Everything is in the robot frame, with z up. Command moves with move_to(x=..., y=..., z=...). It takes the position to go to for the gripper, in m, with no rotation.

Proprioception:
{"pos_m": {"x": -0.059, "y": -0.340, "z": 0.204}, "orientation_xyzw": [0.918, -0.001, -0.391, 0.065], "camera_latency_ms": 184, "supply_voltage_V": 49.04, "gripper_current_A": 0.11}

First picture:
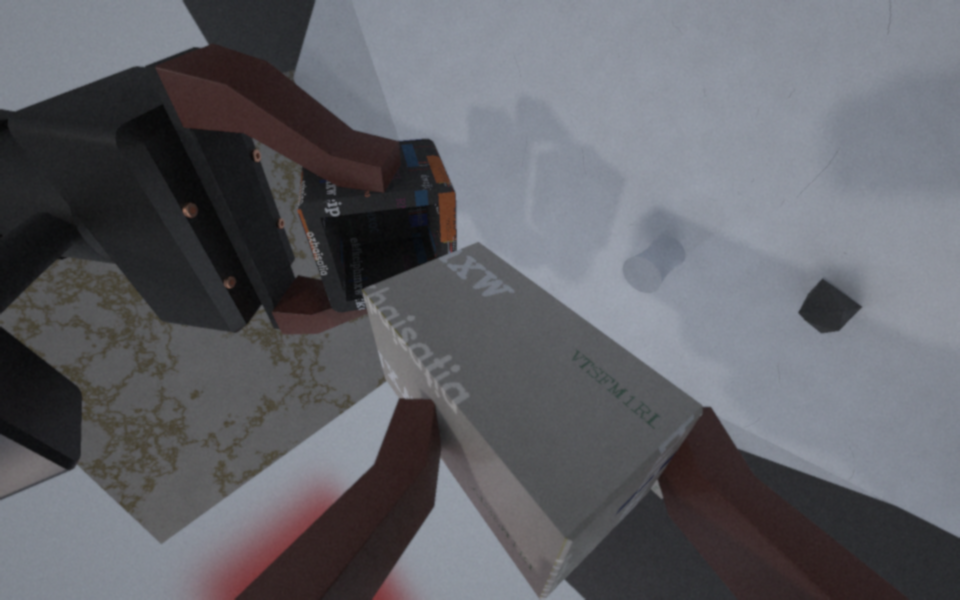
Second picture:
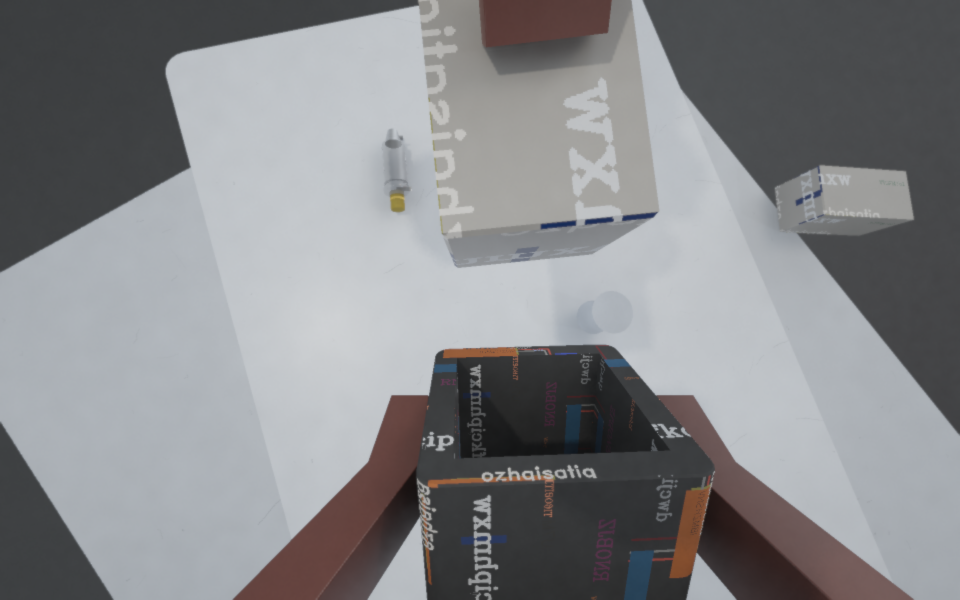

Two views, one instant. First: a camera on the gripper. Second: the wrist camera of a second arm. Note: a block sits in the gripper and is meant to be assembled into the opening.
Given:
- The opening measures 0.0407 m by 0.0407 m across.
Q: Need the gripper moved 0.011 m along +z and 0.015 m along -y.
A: move_to(x=-0.059, y=-0.355, z=0.215)
